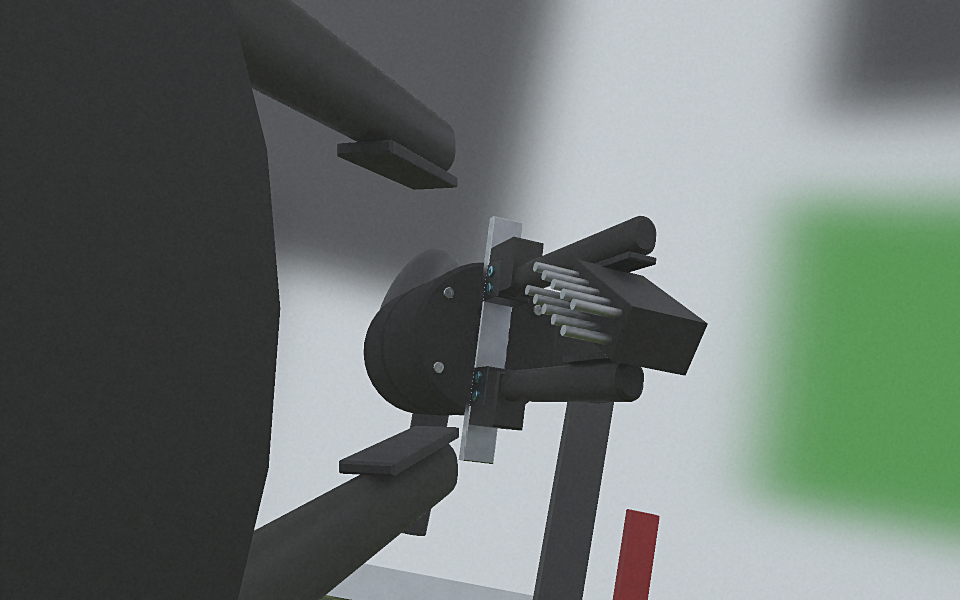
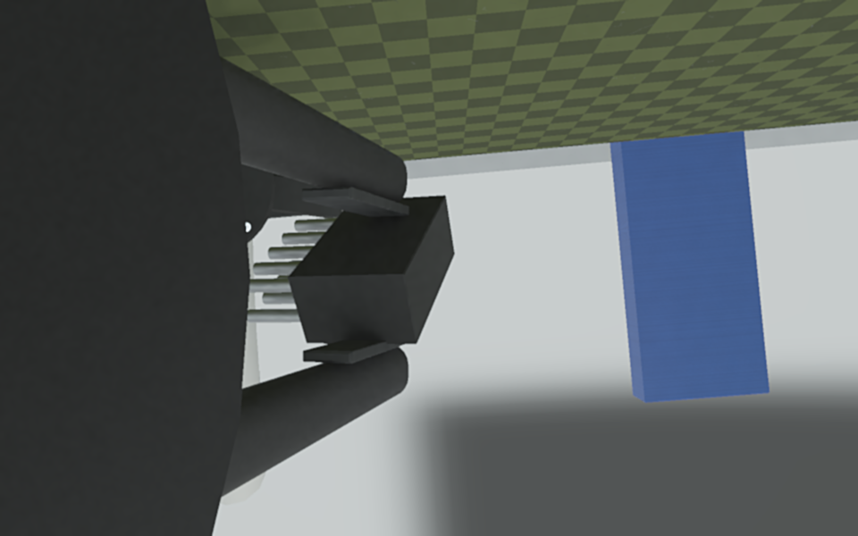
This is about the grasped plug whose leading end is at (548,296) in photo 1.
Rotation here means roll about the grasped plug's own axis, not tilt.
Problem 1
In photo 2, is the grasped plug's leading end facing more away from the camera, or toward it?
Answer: Away
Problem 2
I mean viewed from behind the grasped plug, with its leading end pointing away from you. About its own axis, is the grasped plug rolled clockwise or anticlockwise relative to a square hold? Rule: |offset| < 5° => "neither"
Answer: Anticlockwise
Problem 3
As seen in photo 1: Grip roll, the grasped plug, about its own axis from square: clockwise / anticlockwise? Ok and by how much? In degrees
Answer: 29.1° clockwise
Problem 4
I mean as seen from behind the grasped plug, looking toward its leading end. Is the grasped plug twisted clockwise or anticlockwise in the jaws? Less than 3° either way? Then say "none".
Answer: Anticlockwise
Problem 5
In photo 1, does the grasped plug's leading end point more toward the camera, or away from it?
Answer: Toward
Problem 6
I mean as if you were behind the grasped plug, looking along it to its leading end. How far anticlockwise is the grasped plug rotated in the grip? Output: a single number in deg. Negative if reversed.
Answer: 29.1
